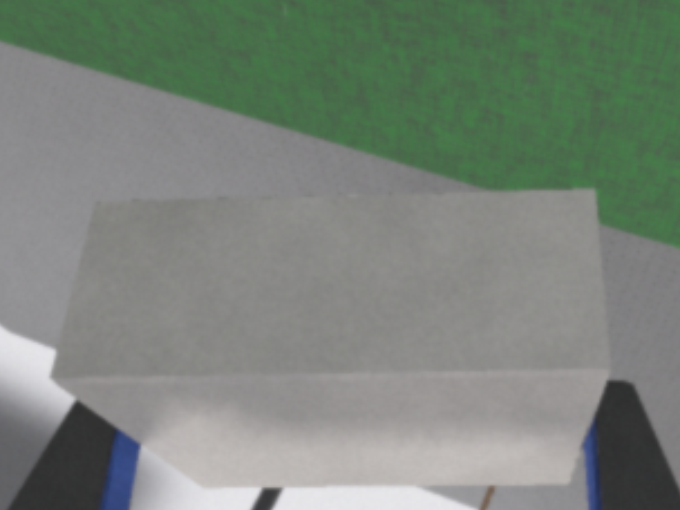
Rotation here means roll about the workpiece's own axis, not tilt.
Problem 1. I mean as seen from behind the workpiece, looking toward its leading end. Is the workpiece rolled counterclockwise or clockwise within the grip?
Counterclockwise
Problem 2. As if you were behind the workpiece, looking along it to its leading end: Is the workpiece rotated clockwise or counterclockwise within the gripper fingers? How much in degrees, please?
Counterclockwise, 2.0°
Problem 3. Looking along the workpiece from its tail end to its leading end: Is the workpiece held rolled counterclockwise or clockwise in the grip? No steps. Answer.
Counterclockwise
